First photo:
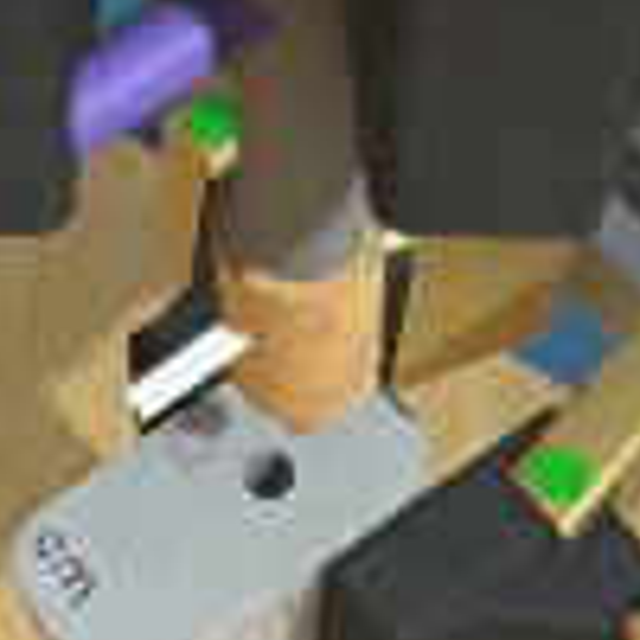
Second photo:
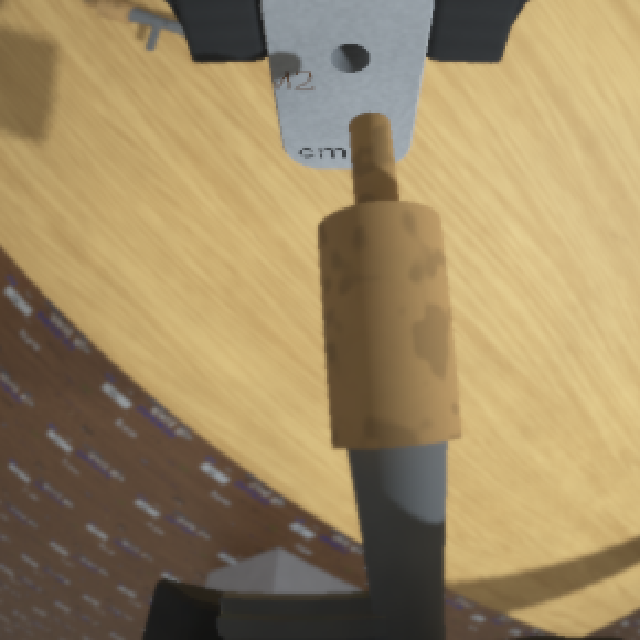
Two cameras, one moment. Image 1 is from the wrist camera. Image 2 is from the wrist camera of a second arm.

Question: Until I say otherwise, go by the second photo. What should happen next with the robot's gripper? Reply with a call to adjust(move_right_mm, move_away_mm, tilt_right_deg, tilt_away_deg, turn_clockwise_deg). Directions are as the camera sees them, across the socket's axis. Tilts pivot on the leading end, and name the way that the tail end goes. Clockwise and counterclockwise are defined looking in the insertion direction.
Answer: adjust(-1.7, 1.8, -3, -5, 0)
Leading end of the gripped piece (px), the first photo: [304, 411]
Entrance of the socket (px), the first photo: [268, 474]
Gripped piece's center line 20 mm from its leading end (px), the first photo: [300, 275]
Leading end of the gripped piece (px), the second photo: [369, 123]
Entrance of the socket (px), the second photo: [350, 58]
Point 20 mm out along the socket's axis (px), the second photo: [351, 235]
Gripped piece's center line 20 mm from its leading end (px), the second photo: [390, 362]
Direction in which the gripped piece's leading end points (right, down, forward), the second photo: [-0.06, -0.89, 0.45]
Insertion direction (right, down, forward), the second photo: [0.00, -0.85, 0.53]
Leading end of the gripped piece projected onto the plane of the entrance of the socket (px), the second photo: [366, 45]
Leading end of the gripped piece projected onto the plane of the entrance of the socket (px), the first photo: [301, 475]
